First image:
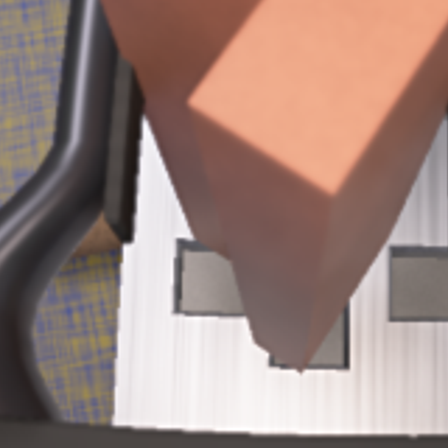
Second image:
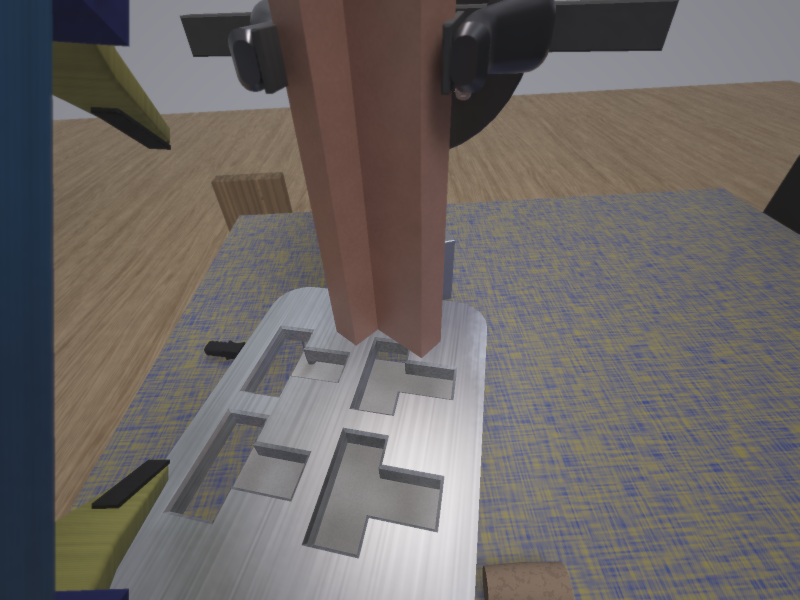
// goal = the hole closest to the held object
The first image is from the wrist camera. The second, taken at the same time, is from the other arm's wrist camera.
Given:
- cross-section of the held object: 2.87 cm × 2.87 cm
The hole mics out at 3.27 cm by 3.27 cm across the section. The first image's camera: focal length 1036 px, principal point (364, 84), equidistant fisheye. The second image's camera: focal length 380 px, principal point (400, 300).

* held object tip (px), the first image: (276, 260)
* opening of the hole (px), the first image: (261, 279)
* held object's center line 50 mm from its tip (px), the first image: (273, 184)
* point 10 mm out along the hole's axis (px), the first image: (260, 270)
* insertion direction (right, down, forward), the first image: [-0.07, 0.35, 0.93]
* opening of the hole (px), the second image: (408, 376)
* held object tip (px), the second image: (397, 328)
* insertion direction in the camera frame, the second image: [0.04, 0.76, 0.65]
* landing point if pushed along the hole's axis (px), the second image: (400, 373)
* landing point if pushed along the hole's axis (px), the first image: (277, 283)
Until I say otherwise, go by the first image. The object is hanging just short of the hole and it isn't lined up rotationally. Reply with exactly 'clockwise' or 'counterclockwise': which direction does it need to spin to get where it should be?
counterclockwise
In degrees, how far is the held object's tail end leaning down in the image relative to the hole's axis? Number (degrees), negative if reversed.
0.0
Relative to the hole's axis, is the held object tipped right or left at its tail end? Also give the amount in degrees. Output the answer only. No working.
0.0 degrees
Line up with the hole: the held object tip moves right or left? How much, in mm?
left, 3.1 mm
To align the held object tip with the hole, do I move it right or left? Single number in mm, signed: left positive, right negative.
+3.1
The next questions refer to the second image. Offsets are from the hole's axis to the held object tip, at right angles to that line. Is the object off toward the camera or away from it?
away
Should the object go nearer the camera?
Yes
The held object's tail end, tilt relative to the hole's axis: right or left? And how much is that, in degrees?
0.0 degrees
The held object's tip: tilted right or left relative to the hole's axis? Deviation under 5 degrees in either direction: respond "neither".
neither
